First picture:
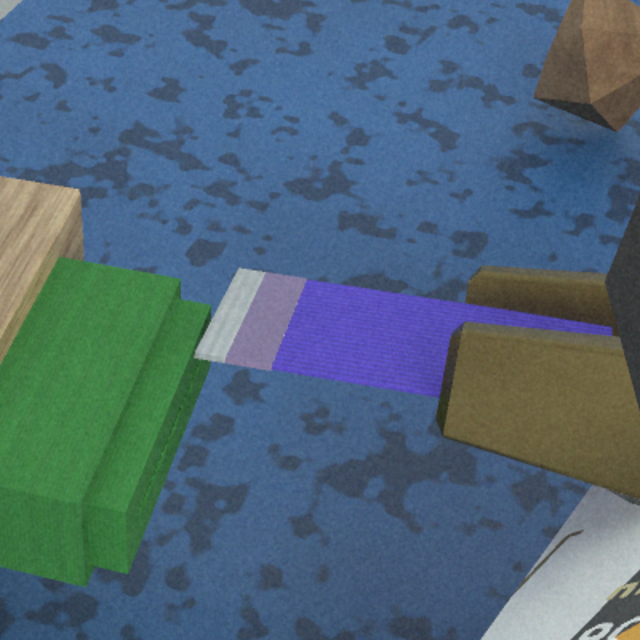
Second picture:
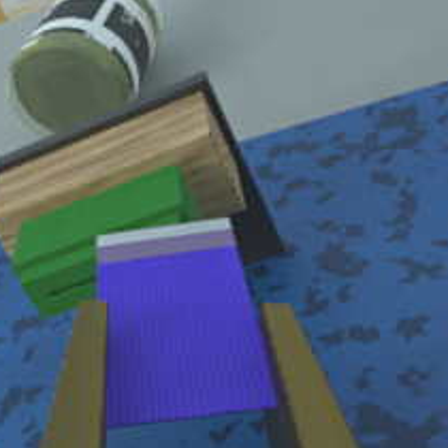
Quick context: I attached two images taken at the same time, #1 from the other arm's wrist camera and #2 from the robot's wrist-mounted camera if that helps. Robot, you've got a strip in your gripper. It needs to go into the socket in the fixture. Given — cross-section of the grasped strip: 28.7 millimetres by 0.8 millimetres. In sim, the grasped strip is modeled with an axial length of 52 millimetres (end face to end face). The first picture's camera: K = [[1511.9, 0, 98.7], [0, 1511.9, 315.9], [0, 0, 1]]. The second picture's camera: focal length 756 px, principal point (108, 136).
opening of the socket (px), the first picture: (171, 432)
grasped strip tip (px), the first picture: (217, 310)
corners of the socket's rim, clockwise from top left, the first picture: (201, 357), (201, 363), (139, 515), (139, 509)
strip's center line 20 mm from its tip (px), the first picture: (364, 333)
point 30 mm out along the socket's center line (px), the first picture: (398, 480)
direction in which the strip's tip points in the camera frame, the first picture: [-0.96, -0.16, 0.23]
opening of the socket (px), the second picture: (107, 274)
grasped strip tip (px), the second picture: (162, 228)
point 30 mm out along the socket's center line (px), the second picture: (104, 373)
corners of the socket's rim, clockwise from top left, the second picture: (50, 293), (165, 251), (167, 255), (52, 297)
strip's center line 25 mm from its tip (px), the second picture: (172, 304)
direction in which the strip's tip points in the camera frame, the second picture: [-0.01, -0.46, 0.89]
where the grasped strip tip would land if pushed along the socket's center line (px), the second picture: (162, 223)
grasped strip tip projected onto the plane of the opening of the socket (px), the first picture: (206, 308)
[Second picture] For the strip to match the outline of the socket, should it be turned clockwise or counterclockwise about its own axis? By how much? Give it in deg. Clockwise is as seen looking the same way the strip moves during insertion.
17° counterclockwise
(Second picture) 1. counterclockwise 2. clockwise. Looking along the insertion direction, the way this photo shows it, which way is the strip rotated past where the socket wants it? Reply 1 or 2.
2
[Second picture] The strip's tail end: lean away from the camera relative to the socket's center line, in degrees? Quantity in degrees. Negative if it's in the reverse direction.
-1
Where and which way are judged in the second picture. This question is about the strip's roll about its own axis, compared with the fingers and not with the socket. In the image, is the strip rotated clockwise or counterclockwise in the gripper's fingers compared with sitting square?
counterclockwise
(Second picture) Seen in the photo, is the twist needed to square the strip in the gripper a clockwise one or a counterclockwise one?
It's a clockwise twist.
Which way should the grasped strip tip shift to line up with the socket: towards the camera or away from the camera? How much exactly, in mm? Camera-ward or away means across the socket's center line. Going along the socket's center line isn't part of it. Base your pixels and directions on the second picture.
13.9 mm away
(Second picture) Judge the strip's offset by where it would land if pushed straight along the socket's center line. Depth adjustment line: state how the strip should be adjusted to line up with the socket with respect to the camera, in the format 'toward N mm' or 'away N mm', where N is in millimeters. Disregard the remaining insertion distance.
away 13.9 mm
